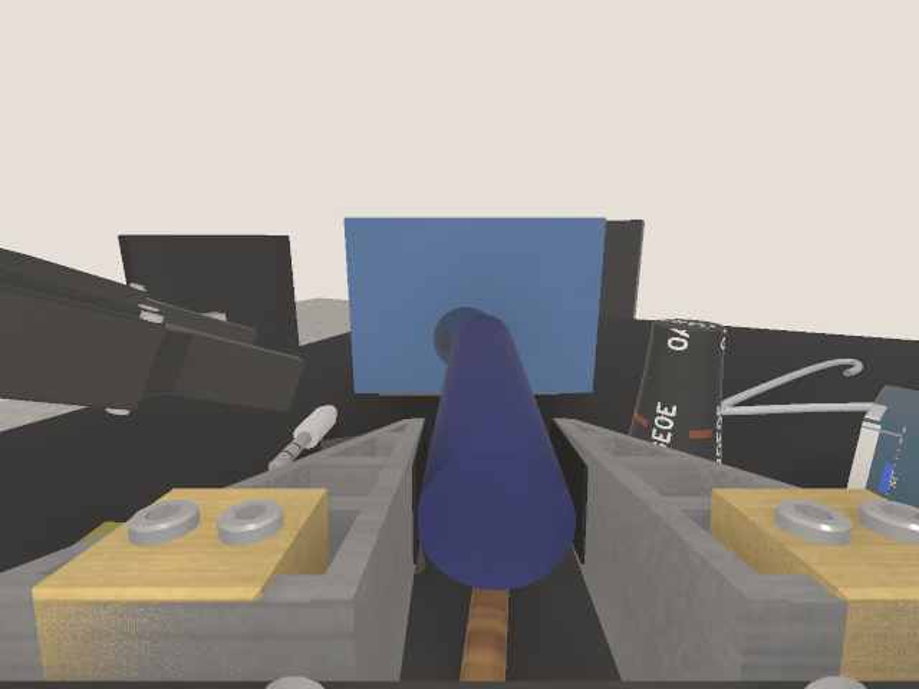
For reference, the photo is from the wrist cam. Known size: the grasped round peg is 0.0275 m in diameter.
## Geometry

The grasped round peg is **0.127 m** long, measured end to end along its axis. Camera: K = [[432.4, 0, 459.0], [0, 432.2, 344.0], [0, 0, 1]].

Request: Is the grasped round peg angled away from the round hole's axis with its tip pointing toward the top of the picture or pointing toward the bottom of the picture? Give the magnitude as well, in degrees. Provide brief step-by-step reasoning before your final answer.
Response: Tip at (482, 344)
50 mm back along its center line: (485, 379)
If it were straight, that would be at (491, 378)
The difference has a component of 0.5 px toward the bottom of the picture
At about 2.75 px/mm, that's 0.5 / 2.75 = 0.2 mm
Its tail end leans asin(0.2 / 50) = 0° that way
So: 0°
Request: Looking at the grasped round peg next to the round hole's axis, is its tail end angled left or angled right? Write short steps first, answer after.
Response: Tip at (482, 344)
50 mm back along its center line: (485, 379)
If it were straight, that would be at (491, 378)
The difference has a component of 6.3 px left
At about 2.89 px/mm, that's 6.3 / 2.89 = 2.2 mm
Its tail end leans asin(2.2 / 50) = 3° that way, so its tip points right
So: Left
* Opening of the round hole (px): (465, 339)
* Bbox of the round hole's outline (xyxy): [433, 307, 497, 370]
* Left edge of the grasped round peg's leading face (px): (452, 343)
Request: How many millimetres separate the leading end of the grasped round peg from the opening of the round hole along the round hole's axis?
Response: Hard to tell from nearly end-on: probably 0 to 9 mm. A side view would help.
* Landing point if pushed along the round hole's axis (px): (482, 343)
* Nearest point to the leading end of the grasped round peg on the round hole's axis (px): (465, 340)
